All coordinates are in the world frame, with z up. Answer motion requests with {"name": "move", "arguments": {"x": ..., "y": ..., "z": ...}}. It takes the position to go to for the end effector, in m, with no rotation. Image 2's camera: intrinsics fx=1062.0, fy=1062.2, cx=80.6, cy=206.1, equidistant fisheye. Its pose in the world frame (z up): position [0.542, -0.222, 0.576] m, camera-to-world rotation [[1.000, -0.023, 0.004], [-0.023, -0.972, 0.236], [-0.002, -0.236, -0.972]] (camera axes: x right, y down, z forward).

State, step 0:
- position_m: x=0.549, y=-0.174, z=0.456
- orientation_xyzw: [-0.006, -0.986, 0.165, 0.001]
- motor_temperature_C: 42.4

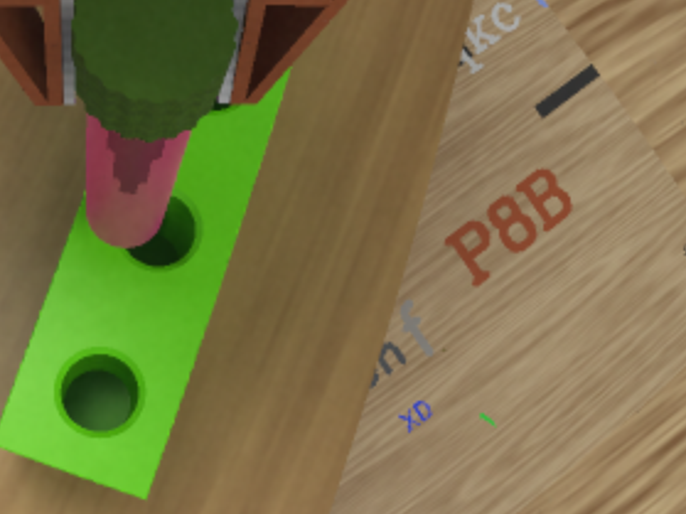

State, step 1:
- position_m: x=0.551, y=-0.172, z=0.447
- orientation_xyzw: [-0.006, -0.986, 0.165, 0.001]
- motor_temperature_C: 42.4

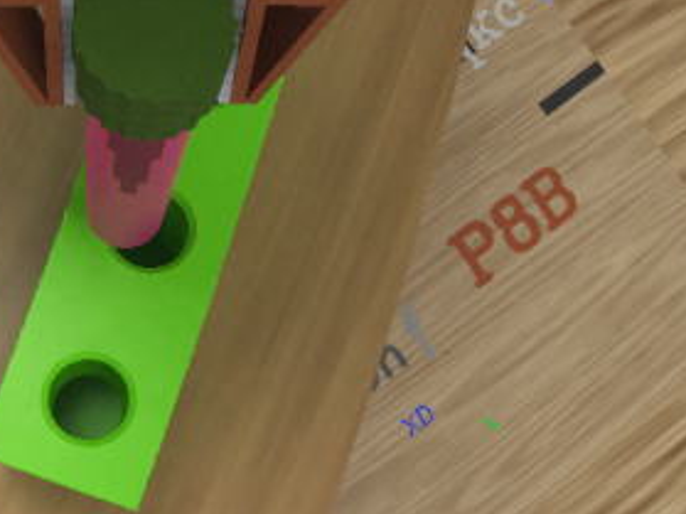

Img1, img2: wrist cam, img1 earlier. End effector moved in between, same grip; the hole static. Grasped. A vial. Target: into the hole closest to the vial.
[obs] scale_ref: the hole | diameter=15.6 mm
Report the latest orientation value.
[-0.006, -0.986, 0.165, 0.001]

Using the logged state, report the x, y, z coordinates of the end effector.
x=0.551, y=-0.172, z=0.447

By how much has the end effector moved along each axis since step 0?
x=0.002, y=0.002, z=-0.009
